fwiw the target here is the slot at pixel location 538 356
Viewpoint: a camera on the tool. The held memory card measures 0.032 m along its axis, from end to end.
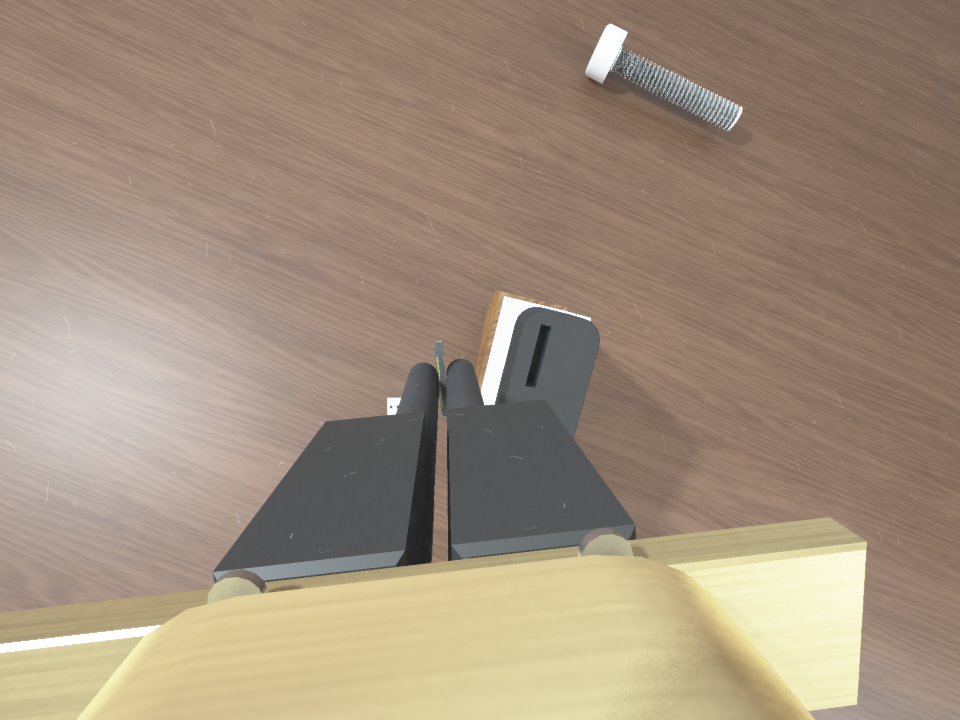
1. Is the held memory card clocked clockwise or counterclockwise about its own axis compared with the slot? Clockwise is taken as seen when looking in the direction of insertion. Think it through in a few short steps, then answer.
Across its leading end, its midline runs from (436, 347) to (443, 410)
Matched to the slot, that would run from (447, 348) to (432, 410)
So it's rolled about 19° counterclockwise
So: Counterclockwise
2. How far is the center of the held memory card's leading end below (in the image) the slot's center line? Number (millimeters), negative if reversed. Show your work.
Leading end at (440, 379), slot at (538, 356)
Gap along the axis ≈ 17.3 mm
Pushed straight in, it lands at (440, 370)
Its miss has a component of 13.0 px down in the image
Scale that way ≈ 2.4 px/mm
Offset = 13.0 / 2.4 = 5.4 mm
So: 5.4
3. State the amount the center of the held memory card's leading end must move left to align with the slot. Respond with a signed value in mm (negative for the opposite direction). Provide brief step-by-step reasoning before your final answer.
Leading end at (440, 379), slot at (538, 356)
Gap along the axis ≈ 17.3 mm
Pushed straight in, it lands at (440, 370)
Its miss has a component of 98.1 px left
Scale that way ≈ 2.42 px/mm
Offset = 98.1 / 2.42 = 40.5 mm
So: -40.5
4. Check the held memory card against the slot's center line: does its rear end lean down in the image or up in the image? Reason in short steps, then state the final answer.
Leading end at (440, 379)
30 mm back along its center line: (442, 379)
If it were straight, that would be at (439, 397)
The difference has a component of 17.6 px up in the image
At about 3.06 px/mm, that's 17.6 / 3.06 = 5.8 mm
Its rear end leans asin(5.8 / 30) = 11° that way, so its leading end points down in the image
So: Up
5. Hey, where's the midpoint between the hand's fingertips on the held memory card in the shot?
(442, 379)
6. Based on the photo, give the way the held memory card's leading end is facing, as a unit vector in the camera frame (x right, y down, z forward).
[-0.10, 0.04, 0.99]
